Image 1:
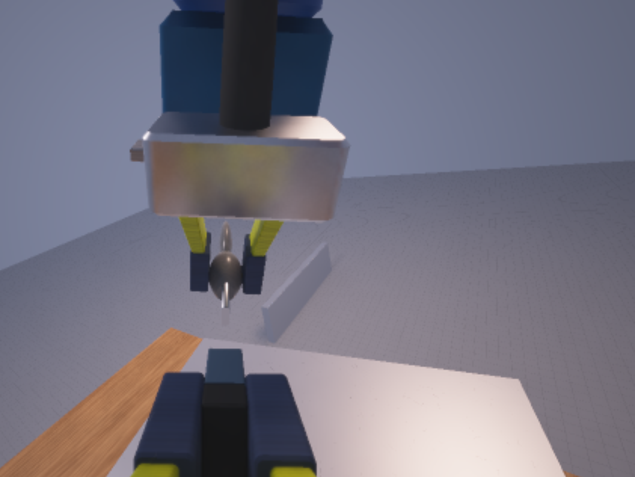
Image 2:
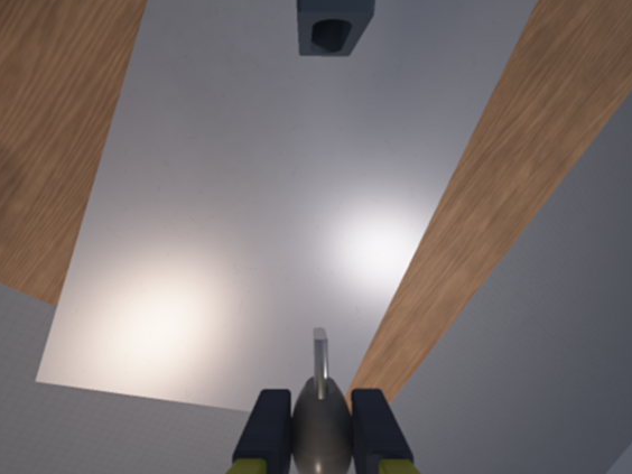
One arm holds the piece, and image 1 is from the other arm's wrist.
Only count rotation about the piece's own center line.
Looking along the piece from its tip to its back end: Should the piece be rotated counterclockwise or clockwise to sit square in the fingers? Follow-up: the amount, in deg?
Clockwise, 3 degrees
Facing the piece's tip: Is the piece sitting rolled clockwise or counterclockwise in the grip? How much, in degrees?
Counterclockwise, 3 degrees
